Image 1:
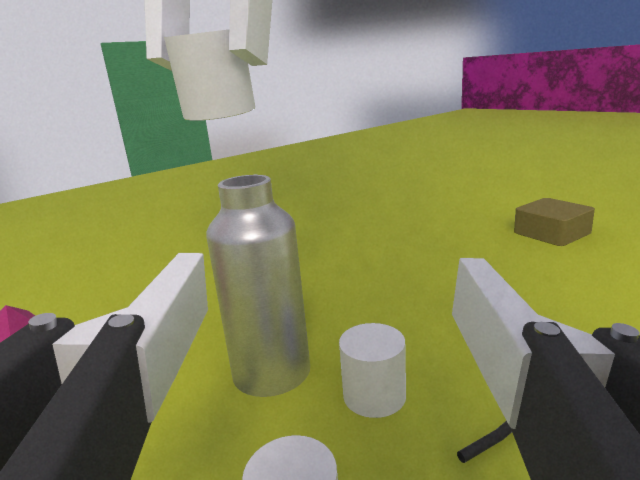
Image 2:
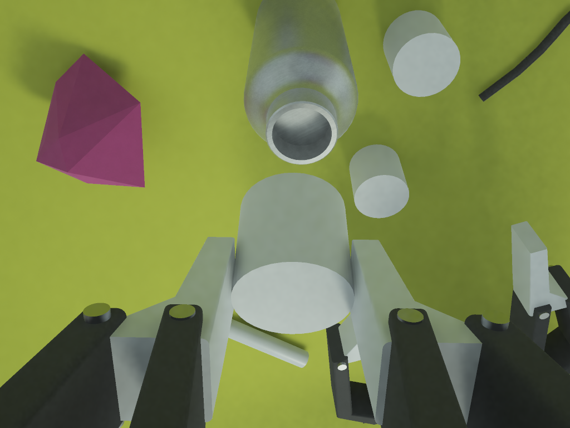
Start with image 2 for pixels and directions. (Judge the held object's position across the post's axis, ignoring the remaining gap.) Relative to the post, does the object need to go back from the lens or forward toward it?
Forward toward the lens, 6.7 mm.

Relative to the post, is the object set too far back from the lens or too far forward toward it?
Too far back from the lens, 6.7 mm.

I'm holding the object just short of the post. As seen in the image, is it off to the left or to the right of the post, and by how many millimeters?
To the left, 3.2 mm

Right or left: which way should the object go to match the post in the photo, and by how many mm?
Right, 3.2 mm

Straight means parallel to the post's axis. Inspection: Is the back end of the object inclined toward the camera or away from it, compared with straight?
The back end is inclined 5° away from the camera.

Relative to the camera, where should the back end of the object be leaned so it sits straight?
Toward the camera
